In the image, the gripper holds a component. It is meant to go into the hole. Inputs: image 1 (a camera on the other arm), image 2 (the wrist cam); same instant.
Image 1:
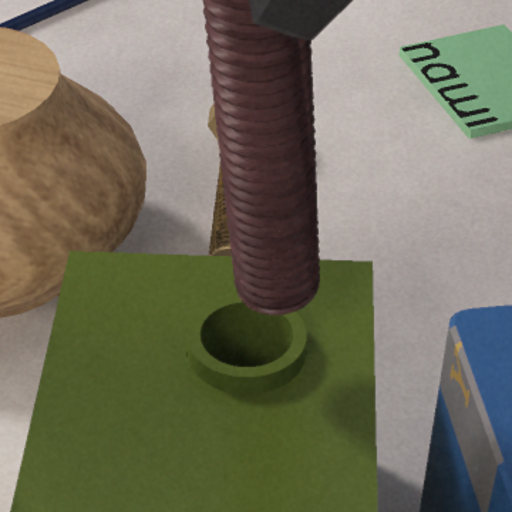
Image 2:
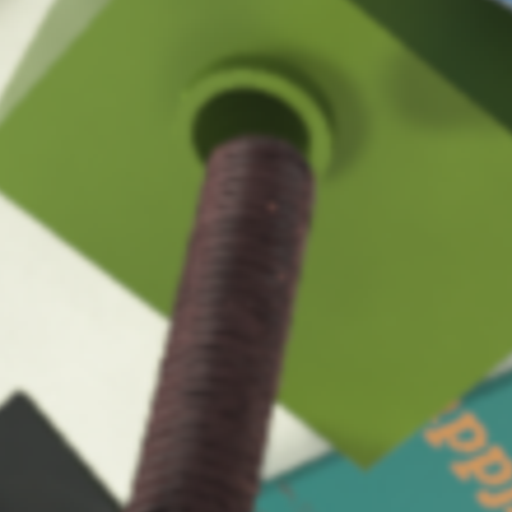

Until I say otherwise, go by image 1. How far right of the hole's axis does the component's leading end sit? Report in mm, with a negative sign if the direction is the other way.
+4

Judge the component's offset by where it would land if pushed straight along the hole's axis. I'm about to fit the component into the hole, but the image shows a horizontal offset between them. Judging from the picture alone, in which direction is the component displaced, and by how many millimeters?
Right, 4 mm.

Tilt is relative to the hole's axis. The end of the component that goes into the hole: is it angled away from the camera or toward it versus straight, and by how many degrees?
Away from the camera, 7°

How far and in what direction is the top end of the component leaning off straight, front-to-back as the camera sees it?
7° toward the camera

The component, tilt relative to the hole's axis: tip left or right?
Right

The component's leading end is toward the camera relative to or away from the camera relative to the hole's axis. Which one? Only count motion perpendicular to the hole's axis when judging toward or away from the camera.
Toward

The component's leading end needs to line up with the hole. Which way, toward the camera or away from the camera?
Away
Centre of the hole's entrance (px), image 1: [246, 333]
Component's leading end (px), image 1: [277, 284]
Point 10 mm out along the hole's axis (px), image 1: [247, 272]
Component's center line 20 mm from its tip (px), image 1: [268, 159]
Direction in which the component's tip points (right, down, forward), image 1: [0.12, 0.61, 0.78]
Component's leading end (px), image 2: [262, 177]
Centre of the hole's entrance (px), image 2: [251, 140]
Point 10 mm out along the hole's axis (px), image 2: [227, 201]
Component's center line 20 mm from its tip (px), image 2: [226, 340]
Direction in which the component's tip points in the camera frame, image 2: [0.16, -0.72, 0.68]
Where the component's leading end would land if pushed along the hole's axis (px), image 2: [282, 122]
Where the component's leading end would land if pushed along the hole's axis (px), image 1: [275, 339]
